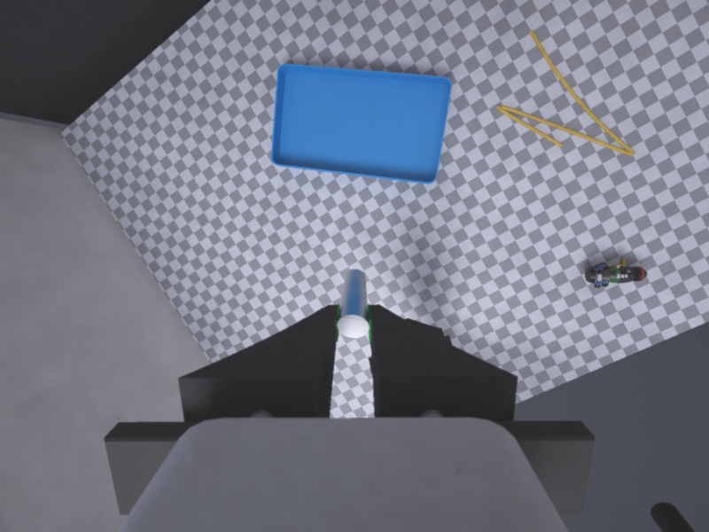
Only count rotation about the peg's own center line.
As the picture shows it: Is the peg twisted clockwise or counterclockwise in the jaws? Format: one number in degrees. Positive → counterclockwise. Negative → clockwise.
-10
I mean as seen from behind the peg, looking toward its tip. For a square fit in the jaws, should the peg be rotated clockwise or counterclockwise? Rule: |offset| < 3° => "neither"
Counterclockwise
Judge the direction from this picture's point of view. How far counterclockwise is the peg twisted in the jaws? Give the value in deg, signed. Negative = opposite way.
-10
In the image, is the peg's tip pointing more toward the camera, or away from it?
Away
